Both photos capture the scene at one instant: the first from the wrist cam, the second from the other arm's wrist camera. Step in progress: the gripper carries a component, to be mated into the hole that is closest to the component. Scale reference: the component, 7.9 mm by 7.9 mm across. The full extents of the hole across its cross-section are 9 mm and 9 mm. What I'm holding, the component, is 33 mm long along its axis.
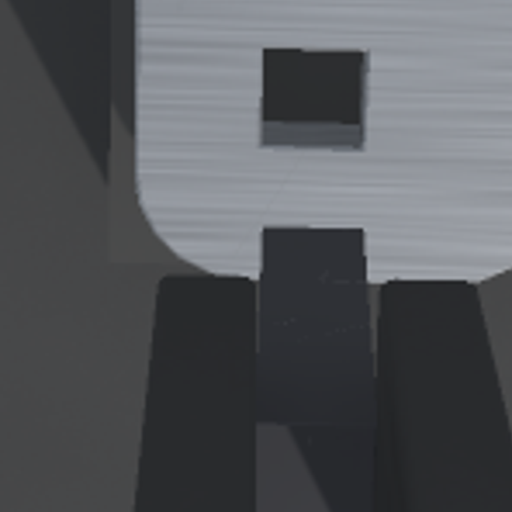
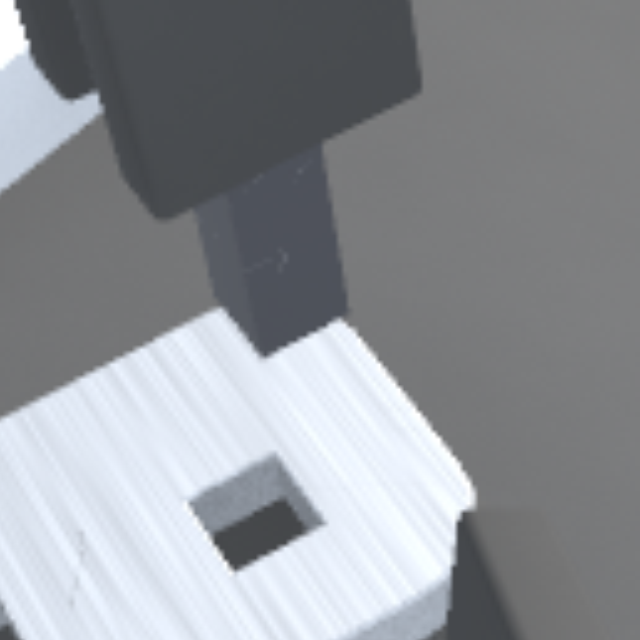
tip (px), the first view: [311, 273]
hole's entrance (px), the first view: [313, 99]
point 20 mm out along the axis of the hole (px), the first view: [318, 181]
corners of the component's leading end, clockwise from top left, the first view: [262, 225], [363, 228], [359, 320], [259, 317]
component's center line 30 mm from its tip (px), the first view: [313, 458]
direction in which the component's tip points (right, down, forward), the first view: [0.02, -0.36, 0.93]
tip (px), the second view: [281, 306]
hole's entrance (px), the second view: [253, 511]
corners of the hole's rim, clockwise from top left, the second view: [184, 500], [273, 453], [323, 522], [232, 571]
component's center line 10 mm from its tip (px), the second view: [264, 221]
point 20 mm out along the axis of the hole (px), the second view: [217, 368]
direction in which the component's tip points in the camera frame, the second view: [0.21, 0.61, 0.77]
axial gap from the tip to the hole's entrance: 23.6 mm
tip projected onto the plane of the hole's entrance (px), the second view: [318, 480]
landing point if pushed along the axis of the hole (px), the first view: [306, 166]
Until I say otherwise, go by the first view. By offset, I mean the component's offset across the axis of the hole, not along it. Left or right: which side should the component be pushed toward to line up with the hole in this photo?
right
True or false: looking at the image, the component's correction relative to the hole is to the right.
True
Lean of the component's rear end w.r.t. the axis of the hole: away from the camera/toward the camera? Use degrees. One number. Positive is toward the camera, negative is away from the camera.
0
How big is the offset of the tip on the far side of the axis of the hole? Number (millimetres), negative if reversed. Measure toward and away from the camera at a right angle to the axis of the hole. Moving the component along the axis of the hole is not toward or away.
6.3
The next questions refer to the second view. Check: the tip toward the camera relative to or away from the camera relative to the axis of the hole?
away
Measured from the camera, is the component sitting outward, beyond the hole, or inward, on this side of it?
Outward
